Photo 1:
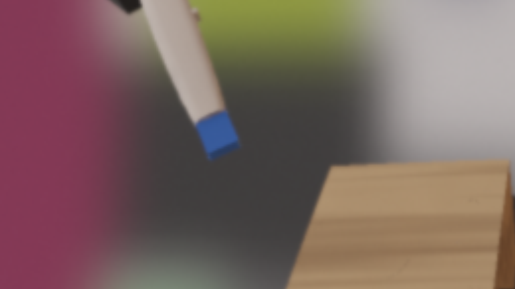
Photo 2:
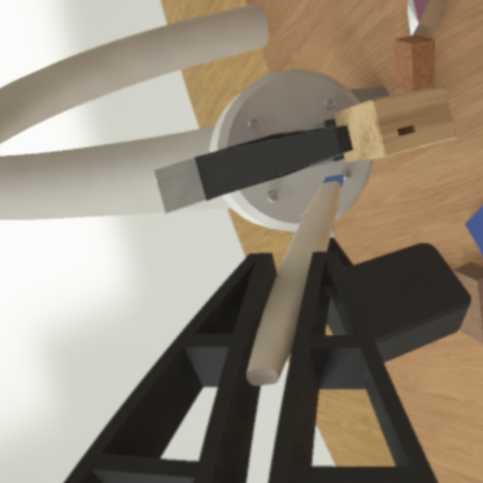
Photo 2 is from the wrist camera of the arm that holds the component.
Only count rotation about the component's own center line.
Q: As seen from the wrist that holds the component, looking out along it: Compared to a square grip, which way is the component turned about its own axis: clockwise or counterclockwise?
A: Counterclockwise
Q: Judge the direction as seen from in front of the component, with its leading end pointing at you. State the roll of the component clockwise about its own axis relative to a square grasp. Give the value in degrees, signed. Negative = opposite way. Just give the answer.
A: 9
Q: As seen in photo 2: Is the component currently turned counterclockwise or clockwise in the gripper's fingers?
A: Counterclockwise
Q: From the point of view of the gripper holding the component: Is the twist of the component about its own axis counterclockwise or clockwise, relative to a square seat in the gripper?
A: Counterclockwise
